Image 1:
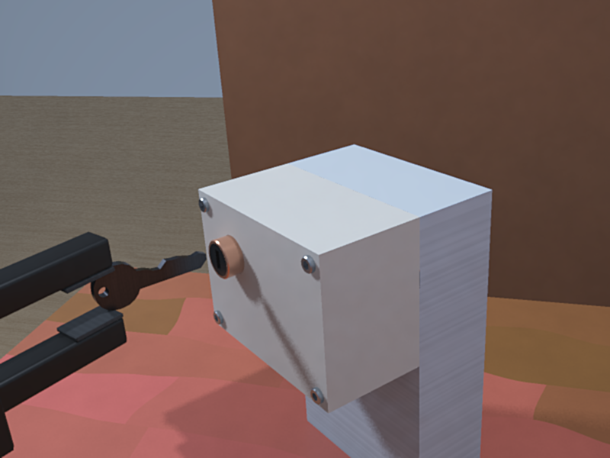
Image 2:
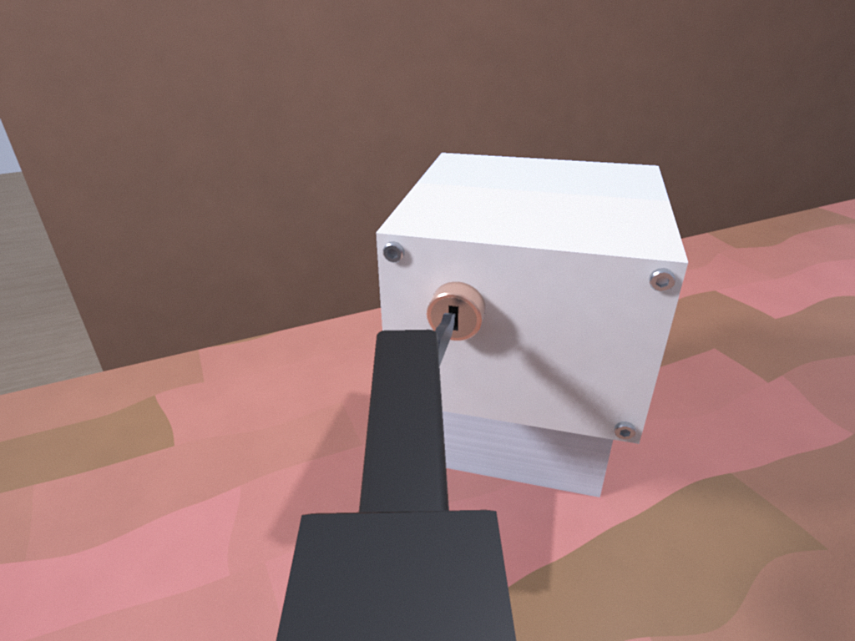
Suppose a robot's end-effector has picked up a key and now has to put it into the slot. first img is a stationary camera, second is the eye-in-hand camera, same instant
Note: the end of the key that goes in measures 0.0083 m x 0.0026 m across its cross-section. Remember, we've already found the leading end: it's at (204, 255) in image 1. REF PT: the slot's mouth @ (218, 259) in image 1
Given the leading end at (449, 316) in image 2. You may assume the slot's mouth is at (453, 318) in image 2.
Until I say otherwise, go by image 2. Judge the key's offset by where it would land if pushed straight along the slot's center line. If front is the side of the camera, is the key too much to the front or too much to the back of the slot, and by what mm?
Too much to the front, 3.9 mm.
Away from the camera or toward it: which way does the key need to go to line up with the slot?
away
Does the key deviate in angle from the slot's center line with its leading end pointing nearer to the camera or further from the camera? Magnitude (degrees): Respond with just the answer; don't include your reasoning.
0°
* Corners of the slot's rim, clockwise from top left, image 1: (215, 249), (218, 251), (221, 270), (217, 268)
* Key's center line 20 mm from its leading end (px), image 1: (160, 270)
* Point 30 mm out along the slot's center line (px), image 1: (151, 283)
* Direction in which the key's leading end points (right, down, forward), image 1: [0.81, -0.28, 0.51]
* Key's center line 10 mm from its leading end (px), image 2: (442, 335)
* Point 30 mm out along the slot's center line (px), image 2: (429, 378)
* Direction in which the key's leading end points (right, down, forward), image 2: [0.26, -0.52, 0.82]
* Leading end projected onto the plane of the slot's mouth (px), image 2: (454, 306)
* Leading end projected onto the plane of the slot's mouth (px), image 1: (217, 251)
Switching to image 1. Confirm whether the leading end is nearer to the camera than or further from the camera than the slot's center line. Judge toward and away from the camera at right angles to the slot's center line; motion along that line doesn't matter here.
Nearer
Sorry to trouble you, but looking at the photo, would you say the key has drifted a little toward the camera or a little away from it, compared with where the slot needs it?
toward
